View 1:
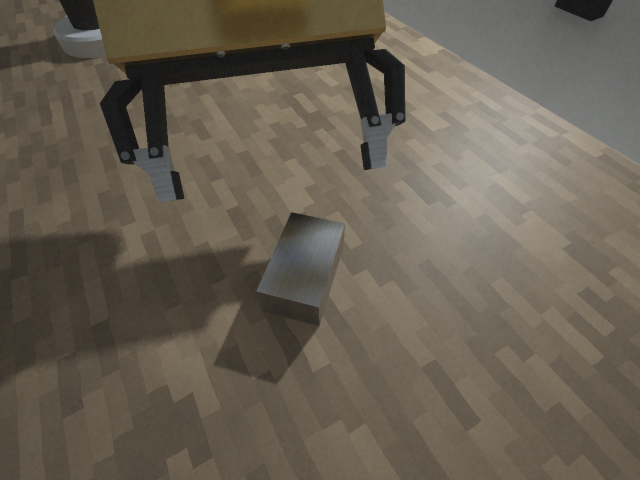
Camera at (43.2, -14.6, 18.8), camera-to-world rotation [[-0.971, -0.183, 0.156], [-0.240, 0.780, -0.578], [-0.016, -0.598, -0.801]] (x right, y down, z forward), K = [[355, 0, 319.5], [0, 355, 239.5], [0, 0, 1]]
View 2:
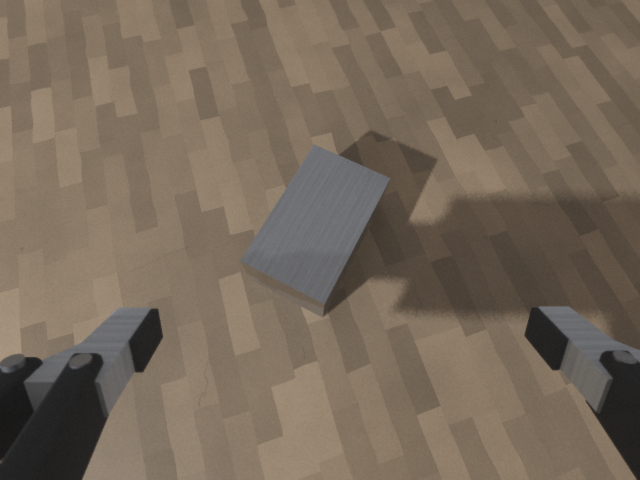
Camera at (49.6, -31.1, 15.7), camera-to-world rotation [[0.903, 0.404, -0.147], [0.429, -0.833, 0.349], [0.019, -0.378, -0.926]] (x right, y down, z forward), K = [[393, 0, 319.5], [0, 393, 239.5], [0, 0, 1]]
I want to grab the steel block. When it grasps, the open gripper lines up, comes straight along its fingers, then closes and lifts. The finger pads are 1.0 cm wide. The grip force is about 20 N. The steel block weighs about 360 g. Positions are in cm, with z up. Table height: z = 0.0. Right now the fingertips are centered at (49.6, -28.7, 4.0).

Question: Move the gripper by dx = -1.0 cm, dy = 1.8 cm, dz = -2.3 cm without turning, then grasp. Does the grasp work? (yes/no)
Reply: no

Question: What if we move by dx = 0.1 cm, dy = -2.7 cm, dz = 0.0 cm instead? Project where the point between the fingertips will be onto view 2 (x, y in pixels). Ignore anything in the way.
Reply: (310, 412)

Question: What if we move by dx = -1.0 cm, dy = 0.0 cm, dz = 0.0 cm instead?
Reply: (315, 307)

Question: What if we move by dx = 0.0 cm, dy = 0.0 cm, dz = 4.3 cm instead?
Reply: (363, 281)
